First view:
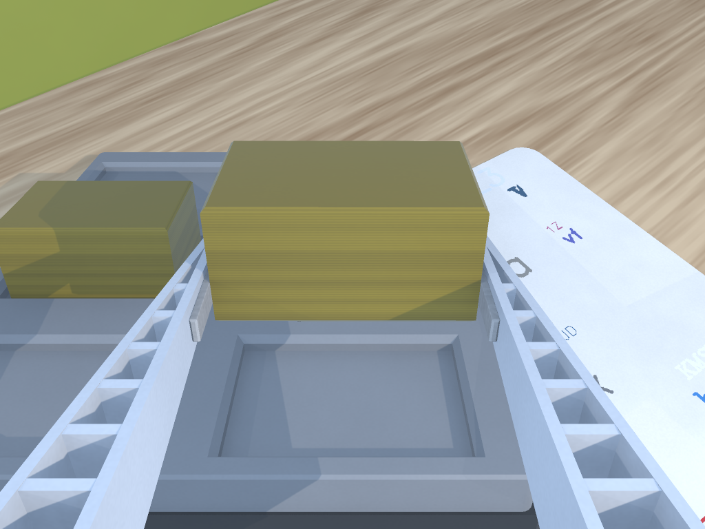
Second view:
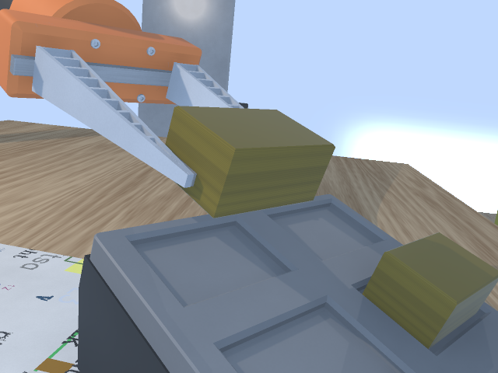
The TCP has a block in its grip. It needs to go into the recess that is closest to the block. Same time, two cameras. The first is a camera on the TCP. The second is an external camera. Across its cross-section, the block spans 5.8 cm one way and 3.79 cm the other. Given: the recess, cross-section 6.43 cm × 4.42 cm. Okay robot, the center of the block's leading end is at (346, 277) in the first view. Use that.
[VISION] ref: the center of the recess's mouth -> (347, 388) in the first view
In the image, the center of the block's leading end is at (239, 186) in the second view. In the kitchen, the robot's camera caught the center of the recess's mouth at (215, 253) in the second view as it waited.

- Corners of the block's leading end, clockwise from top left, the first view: (244, 240), (450, 240), (470, 321), (220, 321)
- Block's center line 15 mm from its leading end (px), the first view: (346, 223)
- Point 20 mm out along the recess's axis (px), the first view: (346, 331)
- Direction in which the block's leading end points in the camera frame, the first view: [0.00, 0.85, 0.53]
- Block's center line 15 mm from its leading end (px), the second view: (249, 155)
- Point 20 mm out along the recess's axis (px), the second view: (227, 217)
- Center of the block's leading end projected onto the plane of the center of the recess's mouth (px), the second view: (216, 254)
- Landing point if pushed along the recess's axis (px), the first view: (347, 386)

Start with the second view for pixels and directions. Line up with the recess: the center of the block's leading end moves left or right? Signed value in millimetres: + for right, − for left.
-1

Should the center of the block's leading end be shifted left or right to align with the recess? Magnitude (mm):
1 mm left

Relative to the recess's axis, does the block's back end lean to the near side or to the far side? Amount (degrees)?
0.0°
